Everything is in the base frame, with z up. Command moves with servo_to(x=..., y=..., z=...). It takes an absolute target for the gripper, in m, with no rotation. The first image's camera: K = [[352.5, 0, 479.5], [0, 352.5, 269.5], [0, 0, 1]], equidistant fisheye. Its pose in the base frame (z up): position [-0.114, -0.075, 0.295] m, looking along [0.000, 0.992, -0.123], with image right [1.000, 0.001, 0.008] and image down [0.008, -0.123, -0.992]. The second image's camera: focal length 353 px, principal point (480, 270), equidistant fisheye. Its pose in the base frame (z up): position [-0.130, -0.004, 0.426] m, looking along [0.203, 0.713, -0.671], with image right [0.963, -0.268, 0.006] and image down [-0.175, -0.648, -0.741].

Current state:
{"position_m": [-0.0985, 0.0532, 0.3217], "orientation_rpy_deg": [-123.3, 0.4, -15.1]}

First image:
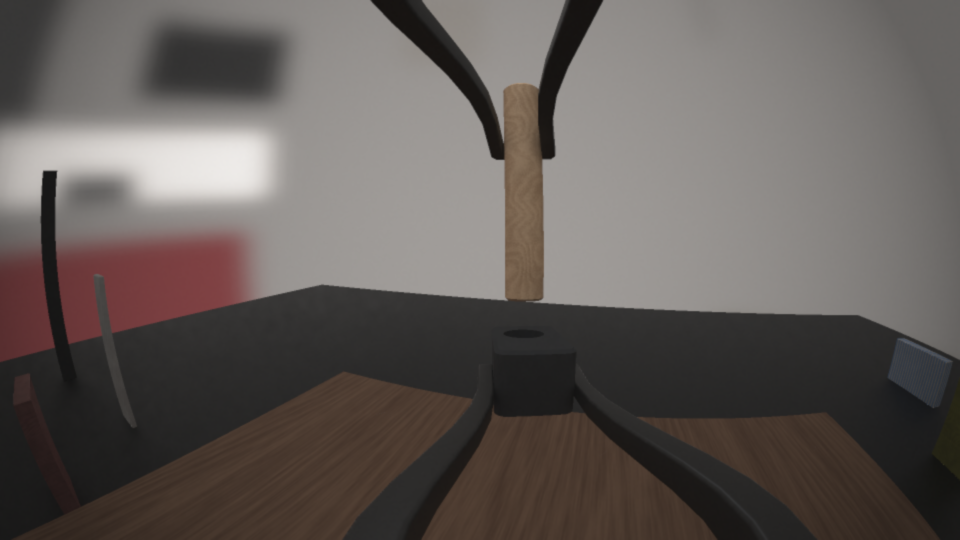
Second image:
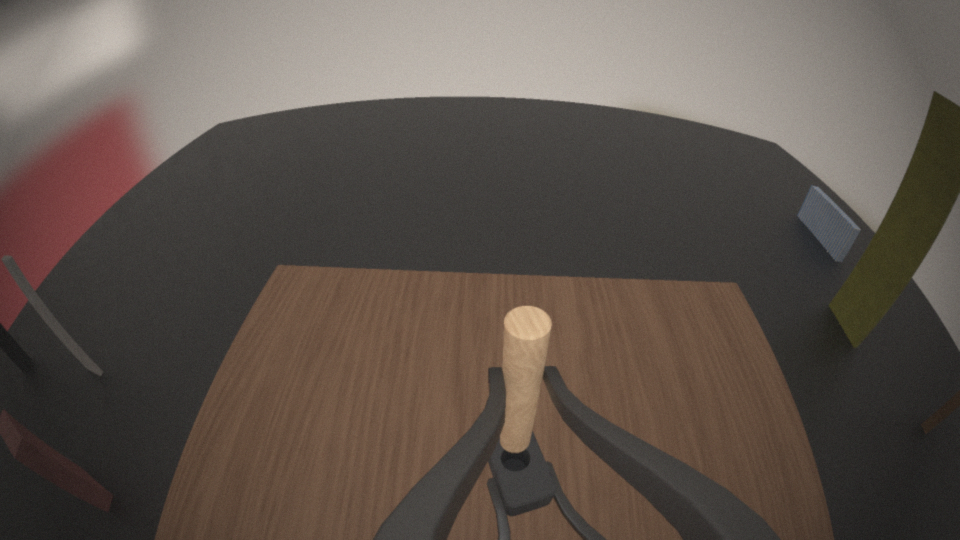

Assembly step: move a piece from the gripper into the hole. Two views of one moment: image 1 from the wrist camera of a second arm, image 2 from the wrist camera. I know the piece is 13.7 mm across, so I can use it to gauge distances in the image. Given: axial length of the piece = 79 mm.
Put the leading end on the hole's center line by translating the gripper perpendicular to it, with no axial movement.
servo_to(x=-0.0991, y=0.0486, z=0.3221)
